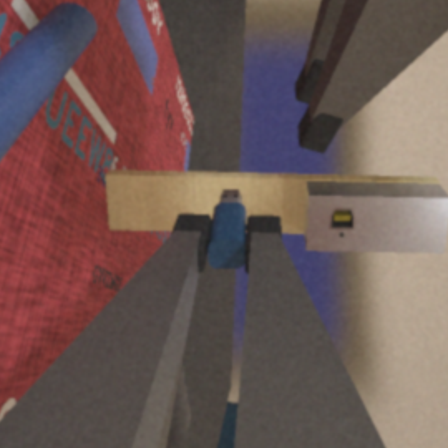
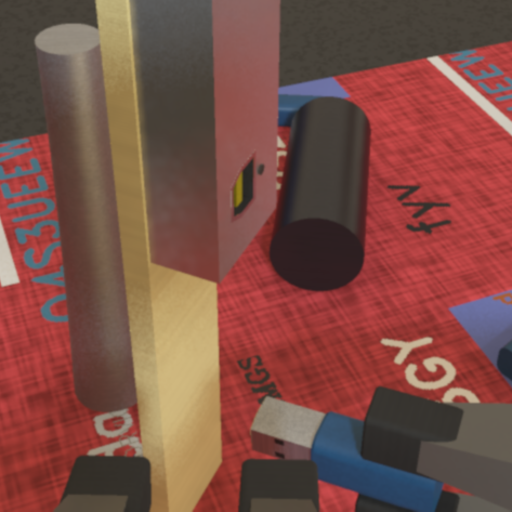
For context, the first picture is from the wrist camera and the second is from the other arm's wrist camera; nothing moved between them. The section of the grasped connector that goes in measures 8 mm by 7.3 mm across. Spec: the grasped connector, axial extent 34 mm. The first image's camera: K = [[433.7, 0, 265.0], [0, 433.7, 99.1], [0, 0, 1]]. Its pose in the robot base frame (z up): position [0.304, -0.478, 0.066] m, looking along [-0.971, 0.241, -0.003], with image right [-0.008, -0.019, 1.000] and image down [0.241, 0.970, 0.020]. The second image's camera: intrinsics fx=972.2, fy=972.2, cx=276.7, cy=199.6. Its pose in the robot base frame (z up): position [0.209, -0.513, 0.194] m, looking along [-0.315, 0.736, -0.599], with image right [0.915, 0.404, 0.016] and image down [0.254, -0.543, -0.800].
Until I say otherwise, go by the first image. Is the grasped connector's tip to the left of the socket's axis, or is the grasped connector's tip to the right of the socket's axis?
Left
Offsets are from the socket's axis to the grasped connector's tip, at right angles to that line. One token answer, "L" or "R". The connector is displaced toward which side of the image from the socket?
L
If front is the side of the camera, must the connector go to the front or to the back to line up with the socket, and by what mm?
To the back, 17 mm.
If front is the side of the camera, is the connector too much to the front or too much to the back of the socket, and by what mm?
Too much to the front, 17 mm.
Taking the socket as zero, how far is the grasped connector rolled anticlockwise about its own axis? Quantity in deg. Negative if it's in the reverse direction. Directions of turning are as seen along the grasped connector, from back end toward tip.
0
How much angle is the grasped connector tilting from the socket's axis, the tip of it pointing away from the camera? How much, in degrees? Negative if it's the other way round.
-1
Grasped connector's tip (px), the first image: (231, 198)
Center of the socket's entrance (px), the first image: (342, 219)
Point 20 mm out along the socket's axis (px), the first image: (352, 248)
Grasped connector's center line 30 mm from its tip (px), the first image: (227, 246)
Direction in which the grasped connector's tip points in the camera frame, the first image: [-0.04, -0.25, 0.97]
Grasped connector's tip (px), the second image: (258, 424)
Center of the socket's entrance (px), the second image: (243, 189)
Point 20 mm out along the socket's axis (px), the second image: (354, 220)
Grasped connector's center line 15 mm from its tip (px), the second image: (335, 448)
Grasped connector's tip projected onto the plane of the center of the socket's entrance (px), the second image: (216, 409)
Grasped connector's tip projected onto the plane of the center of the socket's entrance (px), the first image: (233, 187)
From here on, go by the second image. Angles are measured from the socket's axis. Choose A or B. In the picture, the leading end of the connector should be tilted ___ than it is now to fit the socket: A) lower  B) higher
B
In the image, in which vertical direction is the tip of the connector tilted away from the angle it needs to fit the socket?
Down
